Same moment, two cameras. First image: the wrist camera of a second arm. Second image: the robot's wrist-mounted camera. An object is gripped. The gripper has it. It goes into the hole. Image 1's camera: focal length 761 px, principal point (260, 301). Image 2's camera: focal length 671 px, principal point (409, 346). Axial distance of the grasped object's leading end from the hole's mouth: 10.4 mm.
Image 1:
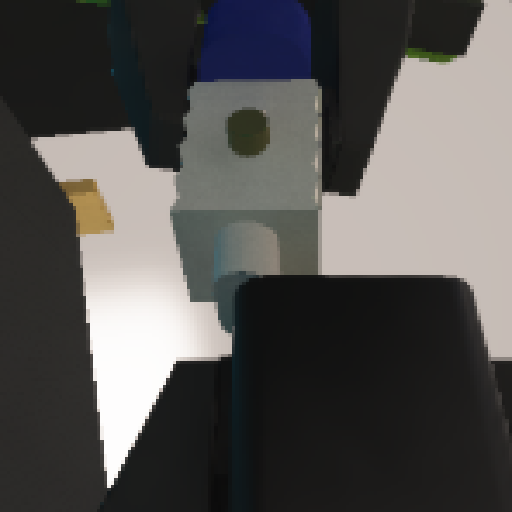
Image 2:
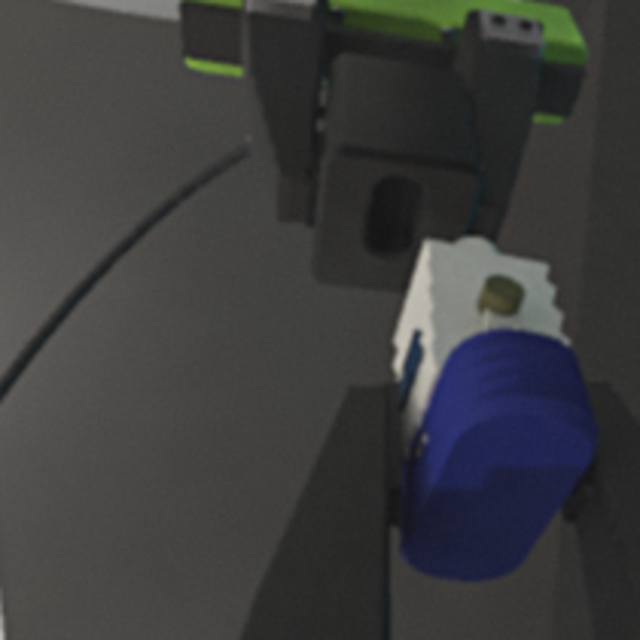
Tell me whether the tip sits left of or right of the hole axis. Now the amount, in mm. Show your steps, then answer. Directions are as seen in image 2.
Tip at (464, 275), hole at (394, 219)
Gap along the axis ≈ 10.4 mm
Pushed straight in, it lands at (460, 245)
Its miss has a component of 63.6 px right
Scale that way ≈ 4.42 px/mm
Offset = 63.6 / 4.42 = 14.4 mm
Answer: Right, 14.4 mm
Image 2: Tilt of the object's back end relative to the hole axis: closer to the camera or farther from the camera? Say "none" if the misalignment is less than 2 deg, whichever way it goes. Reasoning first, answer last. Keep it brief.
Tip at (464, 275)
50 mm back along its center line: (484, 452)
If it were straight, that would be at (491, 471)
The difference has a component of 17.5 px closer to the camera
At about 3.22 px/mm, that's 17.5 / 3.22 = 5.4 mm
Its back end leans asin(5.4 / 50) = 6° that way, so its tip points farther from the camera
Answer: Closer
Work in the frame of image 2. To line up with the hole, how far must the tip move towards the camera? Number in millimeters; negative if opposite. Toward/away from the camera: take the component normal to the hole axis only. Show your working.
Image 2: tip at (464, 275), hole at (394, 219)
Image 1: tip at (246, 307), hole at (347, 335)
Let g be the gap along the axis, d the offset away from image 2's camera, and s the offset to the right in image 2
s ≈ 14.4 mm
In image 2 it looks 12.7 mm out along the axis: 0.6 g + 0.8 d - 0.06 s = 12.7
In image 1 it looks 6.5 mm out along the axis: 0.78 g - 0.57 d + 0.25 s = 6.5
Solving: g = 10.4 mm, d = 9.2 mm
Answer: 9.2
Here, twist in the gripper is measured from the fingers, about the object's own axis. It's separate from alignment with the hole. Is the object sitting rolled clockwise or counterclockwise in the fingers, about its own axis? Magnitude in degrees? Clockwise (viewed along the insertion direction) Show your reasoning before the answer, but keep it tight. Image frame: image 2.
Across its tip, its midline runs from (441, 271) to (487, 280)
Square in the fingers, that would run from (440, 275) to (488, 275)
So it's rolled about 14° clockwise
Answer: Clockwise, 14 deg
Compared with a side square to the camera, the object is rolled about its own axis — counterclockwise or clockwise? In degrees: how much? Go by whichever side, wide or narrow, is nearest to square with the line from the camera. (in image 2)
Clockwise, 22 deg
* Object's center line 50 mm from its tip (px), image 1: (260, 115)
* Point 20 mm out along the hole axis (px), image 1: (339, 247)
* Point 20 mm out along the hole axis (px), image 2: (396, 279)
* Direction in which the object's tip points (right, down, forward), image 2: [0.00, -0.66, 0.75]
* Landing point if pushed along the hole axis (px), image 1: (245, 354)
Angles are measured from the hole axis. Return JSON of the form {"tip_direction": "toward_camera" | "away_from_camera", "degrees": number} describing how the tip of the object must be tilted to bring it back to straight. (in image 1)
{"tip_direction": "toward_camera", "degrees": 6}
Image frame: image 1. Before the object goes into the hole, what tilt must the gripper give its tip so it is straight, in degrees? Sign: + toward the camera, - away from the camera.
+6°
